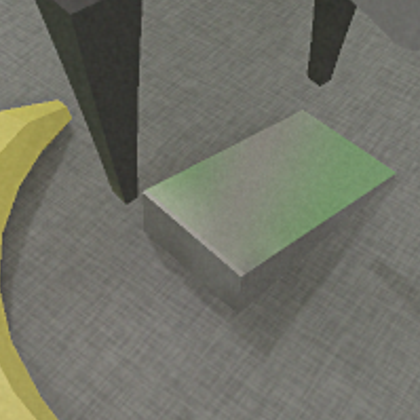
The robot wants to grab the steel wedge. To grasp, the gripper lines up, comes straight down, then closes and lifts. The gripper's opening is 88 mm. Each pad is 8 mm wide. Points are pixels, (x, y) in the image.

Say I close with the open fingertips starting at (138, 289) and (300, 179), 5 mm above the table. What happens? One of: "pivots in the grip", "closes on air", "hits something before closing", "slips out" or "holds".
hits something before closing
